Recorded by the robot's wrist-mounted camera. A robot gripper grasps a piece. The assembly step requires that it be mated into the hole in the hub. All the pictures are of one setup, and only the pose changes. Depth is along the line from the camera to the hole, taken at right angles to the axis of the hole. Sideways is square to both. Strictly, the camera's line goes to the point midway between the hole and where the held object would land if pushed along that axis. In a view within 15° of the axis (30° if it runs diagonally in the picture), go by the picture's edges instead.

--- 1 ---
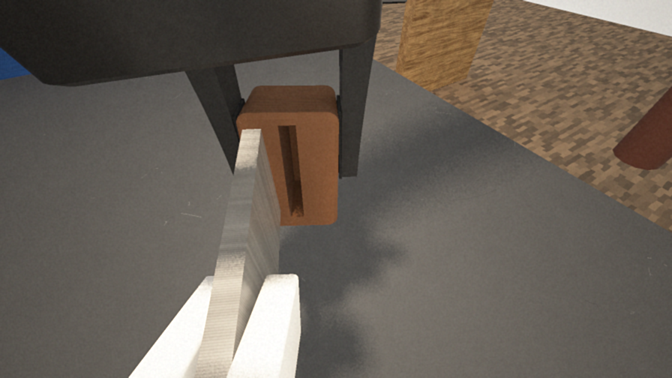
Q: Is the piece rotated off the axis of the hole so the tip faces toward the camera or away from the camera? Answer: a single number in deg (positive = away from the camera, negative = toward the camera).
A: -10
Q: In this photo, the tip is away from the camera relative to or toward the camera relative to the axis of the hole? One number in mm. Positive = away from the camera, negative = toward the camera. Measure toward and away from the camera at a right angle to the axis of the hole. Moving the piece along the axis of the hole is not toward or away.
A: -1.2
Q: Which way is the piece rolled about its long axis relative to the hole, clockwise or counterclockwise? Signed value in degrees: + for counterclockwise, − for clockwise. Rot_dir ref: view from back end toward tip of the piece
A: 0
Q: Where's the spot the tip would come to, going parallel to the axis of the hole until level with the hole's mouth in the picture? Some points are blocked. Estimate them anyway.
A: (266, 169)

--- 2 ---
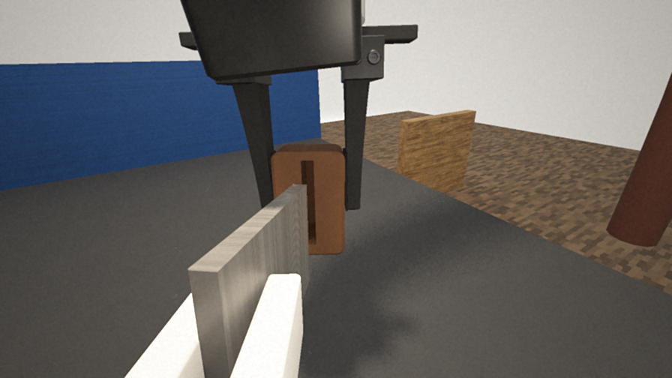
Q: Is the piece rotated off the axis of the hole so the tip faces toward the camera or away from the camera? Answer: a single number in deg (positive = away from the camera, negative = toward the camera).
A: 2
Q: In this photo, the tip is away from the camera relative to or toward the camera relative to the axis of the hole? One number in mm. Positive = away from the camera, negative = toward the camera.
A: 6.1
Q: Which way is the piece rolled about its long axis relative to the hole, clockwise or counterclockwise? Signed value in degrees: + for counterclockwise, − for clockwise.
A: 0
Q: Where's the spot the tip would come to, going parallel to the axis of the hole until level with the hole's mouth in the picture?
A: (305, 215)

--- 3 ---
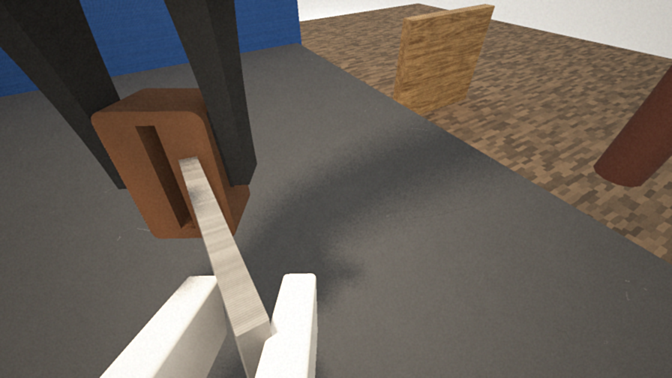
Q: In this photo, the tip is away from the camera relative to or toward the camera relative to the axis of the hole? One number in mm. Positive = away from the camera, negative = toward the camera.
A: 1.8
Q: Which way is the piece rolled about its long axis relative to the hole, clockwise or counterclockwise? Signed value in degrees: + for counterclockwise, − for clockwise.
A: -3
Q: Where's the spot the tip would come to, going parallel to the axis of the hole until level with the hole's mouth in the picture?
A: (204, 206)

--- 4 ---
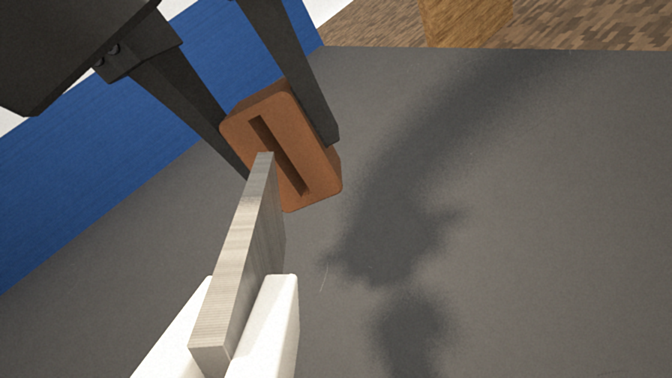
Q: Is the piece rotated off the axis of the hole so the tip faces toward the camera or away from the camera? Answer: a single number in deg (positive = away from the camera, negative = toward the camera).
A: 2
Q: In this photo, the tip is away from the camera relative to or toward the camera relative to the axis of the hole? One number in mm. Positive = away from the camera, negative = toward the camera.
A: 7.5
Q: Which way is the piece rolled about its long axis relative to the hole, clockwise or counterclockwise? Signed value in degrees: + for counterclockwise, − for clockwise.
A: -26
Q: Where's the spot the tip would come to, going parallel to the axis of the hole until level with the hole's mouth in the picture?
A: (280, 173)

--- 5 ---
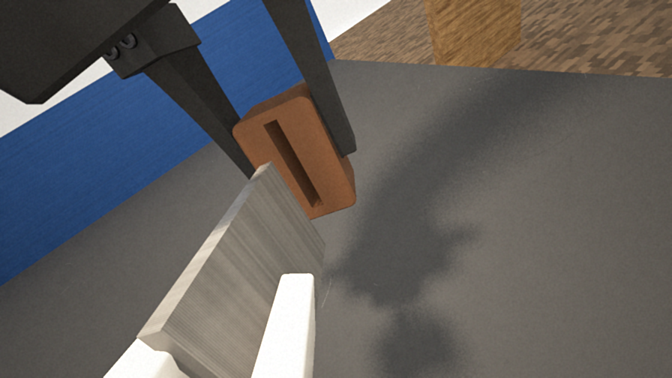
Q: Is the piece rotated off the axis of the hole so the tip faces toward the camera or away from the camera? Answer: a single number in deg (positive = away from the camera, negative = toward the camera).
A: 3
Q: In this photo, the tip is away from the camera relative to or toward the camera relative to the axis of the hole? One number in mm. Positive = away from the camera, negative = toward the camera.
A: 11.1
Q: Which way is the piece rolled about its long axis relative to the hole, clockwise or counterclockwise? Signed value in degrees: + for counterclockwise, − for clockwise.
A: 3
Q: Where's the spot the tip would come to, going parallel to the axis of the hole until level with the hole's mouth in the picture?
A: (299, 189)

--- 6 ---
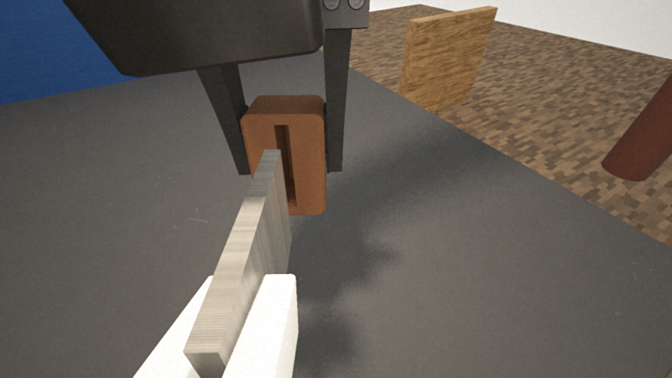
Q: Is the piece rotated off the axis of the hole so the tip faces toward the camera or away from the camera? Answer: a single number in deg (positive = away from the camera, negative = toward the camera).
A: 0
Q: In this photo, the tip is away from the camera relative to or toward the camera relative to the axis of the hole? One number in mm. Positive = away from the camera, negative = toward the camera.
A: 0.0
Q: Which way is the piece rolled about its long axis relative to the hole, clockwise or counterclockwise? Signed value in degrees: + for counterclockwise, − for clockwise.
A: 0
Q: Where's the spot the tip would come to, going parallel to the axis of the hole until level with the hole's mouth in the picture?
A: (286, 169)

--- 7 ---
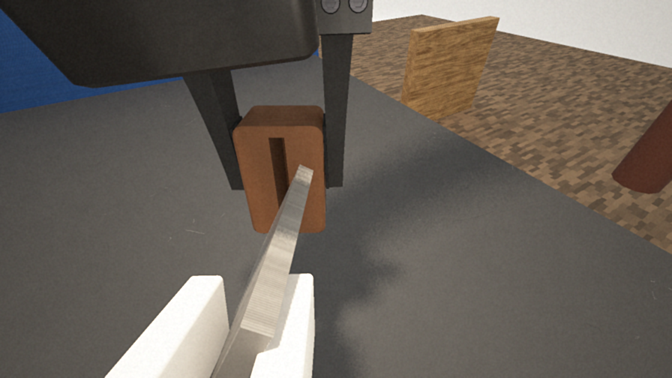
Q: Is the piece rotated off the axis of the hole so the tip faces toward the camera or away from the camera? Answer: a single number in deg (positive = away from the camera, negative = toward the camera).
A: 5
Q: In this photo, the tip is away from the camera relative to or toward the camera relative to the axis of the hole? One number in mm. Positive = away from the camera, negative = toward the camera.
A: 5.3
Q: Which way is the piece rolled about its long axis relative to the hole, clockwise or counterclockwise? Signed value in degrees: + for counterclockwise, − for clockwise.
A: -26
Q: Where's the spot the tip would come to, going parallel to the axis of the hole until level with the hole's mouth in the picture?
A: (288, 196)

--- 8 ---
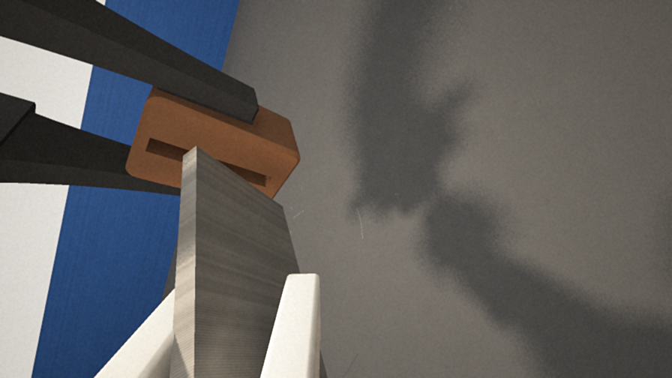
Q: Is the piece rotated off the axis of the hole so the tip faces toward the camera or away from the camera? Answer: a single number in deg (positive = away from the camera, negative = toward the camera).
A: -1
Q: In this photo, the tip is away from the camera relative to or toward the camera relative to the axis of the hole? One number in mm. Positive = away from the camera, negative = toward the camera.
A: 1.1
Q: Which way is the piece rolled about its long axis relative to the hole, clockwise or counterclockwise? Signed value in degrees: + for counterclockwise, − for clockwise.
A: -24
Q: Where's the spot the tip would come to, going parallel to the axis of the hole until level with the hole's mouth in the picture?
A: (240, 168)
